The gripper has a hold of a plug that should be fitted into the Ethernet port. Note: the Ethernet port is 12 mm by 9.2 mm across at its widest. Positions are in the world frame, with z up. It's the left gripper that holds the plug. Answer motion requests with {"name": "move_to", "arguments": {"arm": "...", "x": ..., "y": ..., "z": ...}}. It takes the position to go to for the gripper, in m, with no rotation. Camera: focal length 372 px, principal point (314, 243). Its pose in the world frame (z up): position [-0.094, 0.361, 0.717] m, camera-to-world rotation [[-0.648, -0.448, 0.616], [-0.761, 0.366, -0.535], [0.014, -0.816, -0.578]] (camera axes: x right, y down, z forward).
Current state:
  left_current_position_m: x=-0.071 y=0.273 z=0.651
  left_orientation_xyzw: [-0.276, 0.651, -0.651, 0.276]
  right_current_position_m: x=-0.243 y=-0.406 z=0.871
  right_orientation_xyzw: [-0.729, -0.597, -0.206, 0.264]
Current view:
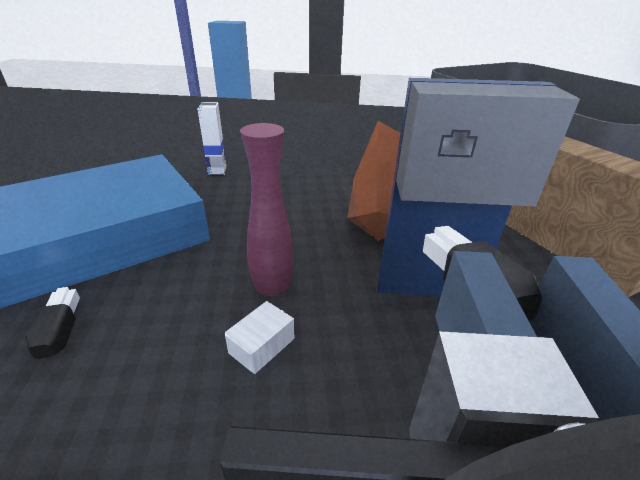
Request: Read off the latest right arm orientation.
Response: [-0.729, -0.597, -0.206, 0.264]
